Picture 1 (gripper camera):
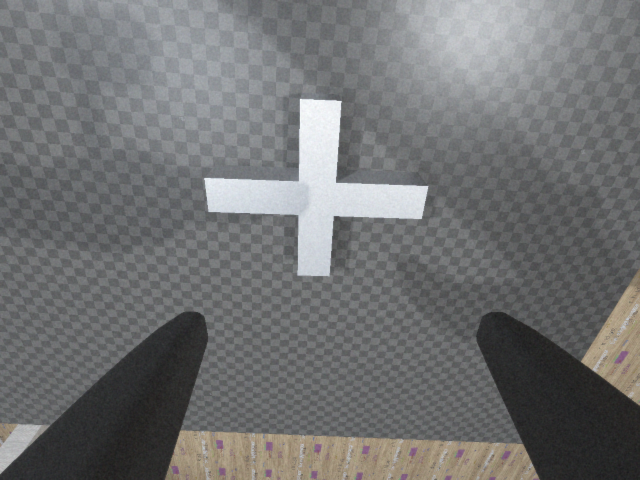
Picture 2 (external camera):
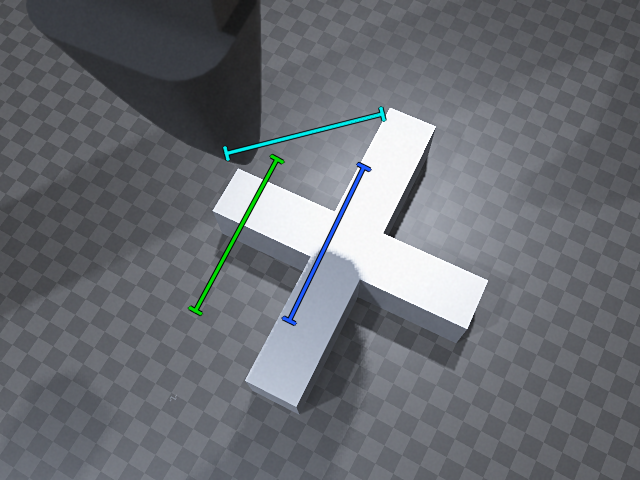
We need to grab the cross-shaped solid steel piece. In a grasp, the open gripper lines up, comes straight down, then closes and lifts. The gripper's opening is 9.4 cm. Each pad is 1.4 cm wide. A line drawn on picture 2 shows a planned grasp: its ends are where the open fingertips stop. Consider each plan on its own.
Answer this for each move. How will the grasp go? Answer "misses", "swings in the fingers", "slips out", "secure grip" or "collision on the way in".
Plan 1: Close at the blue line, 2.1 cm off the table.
collision on the way in
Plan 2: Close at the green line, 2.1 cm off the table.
swings in the fingers
